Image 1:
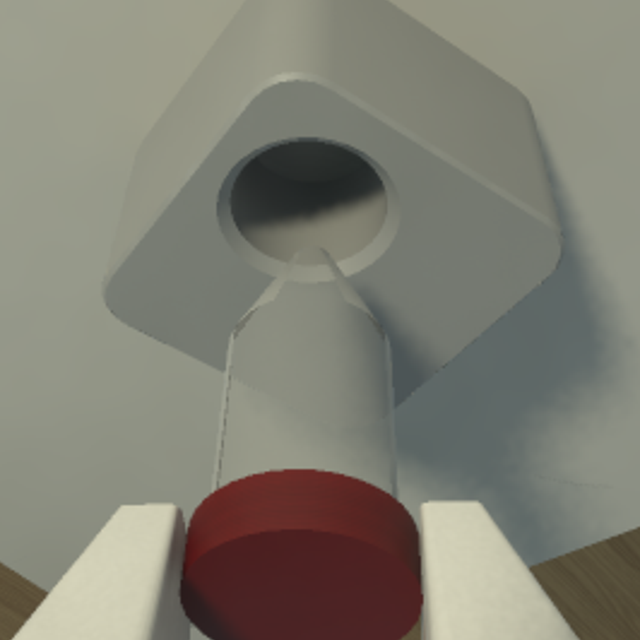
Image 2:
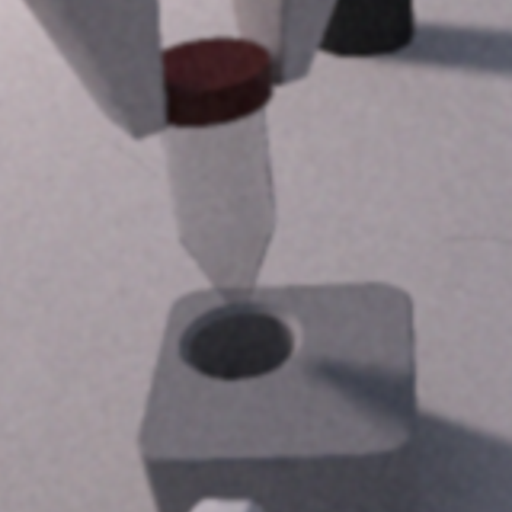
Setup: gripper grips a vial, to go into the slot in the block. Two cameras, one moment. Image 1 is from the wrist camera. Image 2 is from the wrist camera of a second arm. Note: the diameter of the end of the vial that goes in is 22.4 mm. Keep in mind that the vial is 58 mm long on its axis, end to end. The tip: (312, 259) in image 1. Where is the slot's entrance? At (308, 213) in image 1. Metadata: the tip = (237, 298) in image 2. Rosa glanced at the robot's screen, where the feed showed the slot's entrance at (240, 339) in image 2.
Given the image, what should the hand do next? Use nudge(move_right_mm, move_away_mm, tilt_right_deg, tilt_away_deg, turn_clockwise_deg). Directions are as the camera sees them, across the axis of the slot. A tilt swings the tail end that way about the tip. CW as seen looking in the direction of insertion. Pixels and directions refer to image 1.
nudge(-0.9, 0.0, 0, 0, 0)
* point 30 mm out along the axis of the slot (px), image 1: (302, 347)
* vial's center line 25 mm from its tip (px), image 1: (308, 380)
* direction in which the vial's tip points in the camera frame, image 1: [0.04, -0.65, 0.76]
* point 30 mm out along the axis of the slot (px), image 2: (223, 230)
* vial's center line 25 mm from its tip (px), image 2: (223, 204)
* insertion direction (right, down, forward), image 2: [0.00, 0.83, 0.56]
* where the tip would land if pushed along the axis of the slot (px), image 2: (243, 337)
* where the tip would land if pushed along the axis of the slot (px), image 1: (314, 214)
